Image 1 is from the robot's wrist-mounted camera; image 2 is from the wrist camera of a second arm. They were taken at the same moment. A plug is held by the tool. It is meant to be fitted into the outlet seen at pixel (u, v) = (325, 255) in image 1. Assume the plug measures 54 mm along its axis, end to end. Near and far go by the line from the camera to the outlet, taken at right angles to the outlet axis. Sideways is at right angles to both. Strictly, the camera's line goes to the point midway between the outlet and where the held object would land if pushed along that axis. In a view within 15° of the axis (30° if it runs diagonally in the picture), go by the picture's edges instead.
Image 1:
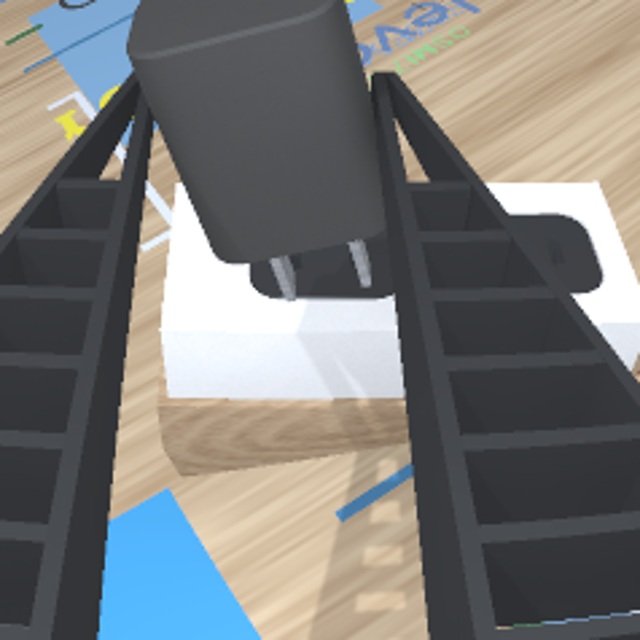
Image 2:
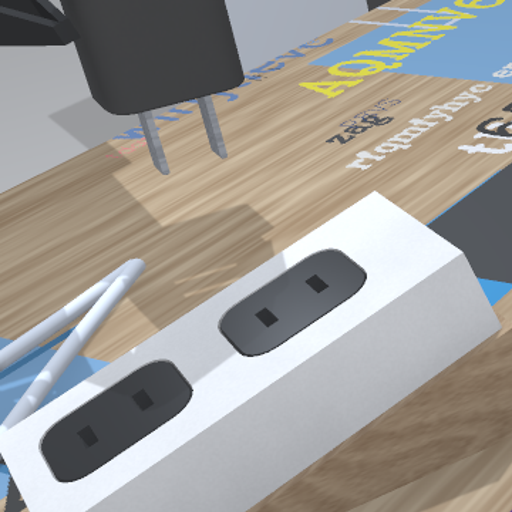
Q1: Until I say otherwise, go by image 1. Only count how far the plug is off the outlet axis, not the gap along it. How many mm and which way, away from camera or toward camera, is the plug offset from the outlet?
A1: 30.8 mm toward the camera.
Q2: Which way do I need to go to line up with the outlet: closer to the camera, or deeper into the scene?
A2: Deeper into the scene.
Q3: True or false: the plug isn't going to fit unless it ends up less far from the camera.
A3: False
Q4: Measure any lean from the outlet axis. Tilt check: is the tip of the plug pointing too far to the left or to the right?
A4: right
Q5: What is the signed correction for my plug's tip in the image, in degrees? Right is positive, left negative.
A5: -16.4°
